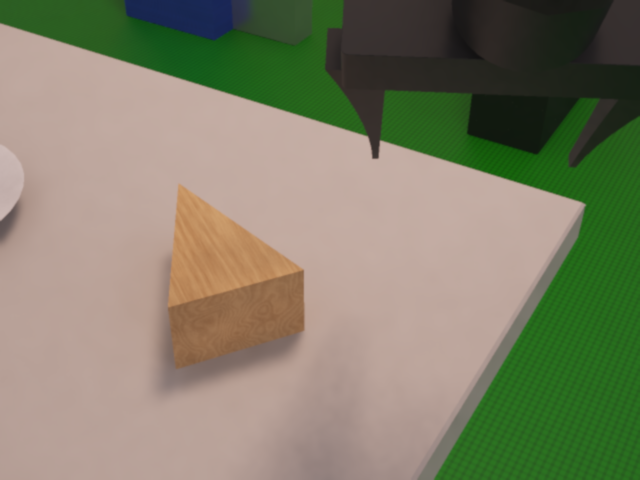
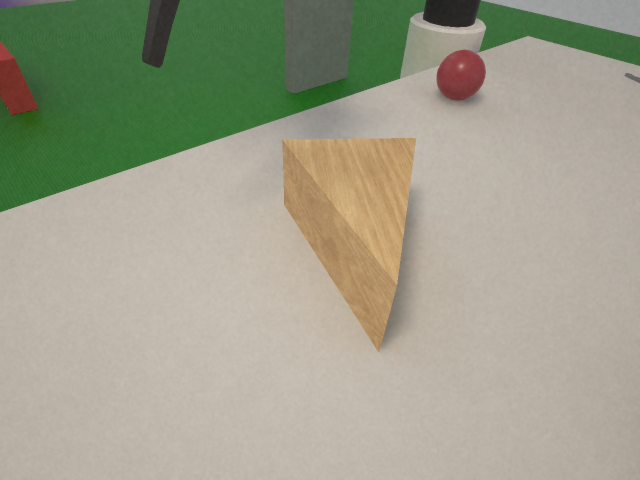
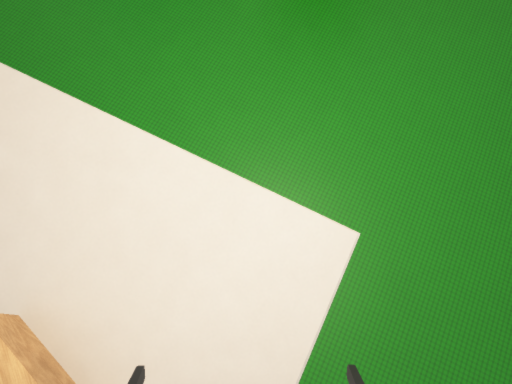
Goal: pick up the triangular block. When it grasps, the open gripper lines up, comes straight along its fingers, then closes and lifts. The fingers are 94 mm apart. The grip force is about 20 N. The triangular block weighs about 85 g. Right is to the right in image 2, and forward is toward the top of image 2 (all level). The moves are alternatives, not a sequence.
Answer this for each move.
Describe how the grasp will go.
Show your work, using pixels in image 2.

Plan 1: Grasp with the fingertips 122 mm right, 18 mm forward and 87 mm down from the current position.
Open fingertips: [267, 180] and [413, 220]
Their height above the table: -2 mm
Way in: a finger hits the table at [270, 173].
Answer: A finger hits the table on the way in.

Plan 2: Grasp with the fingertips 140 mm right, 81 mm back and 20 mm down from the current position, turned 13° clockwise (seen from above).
Open fingertips: [299, 167] and [598, 295]
Their height above the table: 65 mm
Way in: clear.
Between the pads: nothing. They close 37 mm to the side of it.
Answer: The fingers miss it, and close on air.
